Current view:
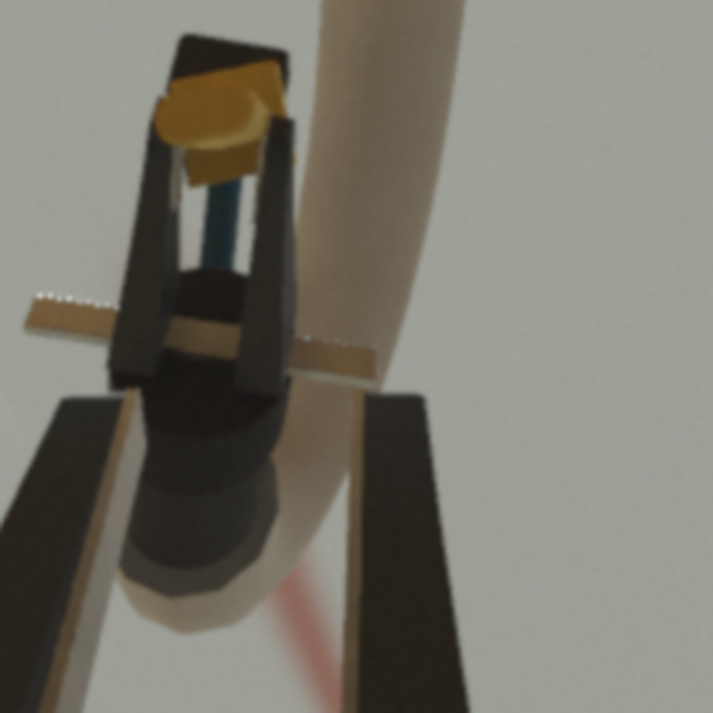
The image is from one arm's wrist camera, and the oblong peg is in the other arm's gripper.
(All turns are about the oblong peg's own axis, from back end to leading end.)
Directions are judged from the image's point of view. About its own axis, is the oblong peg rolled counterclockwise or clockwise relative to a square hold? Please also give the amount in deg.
Counterclockwise, 21.7°

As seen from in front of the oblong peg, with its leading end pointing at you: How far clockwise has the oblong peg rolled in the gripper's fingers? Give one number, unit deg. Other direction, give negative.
-21.7

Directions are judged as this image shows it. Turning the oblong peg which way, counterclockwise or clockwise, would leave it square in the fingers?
Clockwise

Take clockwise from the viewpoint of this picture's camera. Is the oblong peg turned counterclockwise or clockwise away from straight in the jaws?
Counterclockwise
